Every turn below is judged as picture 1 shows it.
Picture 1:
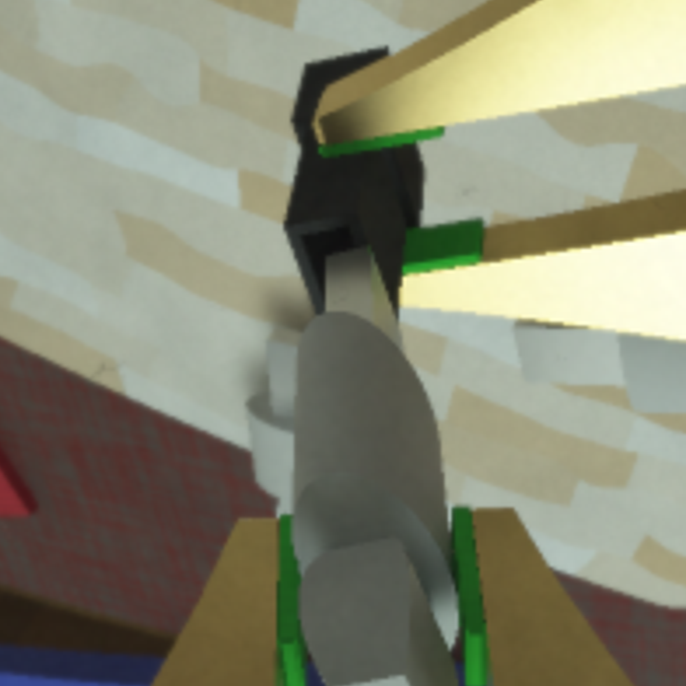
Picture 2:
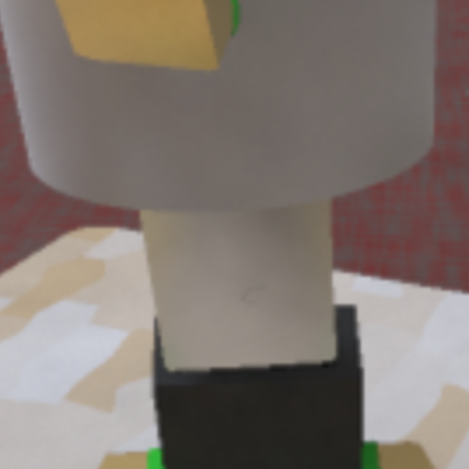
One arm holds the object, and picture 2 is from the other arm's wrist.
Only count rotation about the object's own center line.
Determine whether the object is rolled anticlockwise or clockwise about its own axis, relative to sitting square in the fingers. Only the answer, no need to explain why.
anticlockwise

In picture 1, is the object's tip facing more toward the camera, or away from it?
away

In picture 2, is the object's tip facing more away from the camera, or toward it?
away
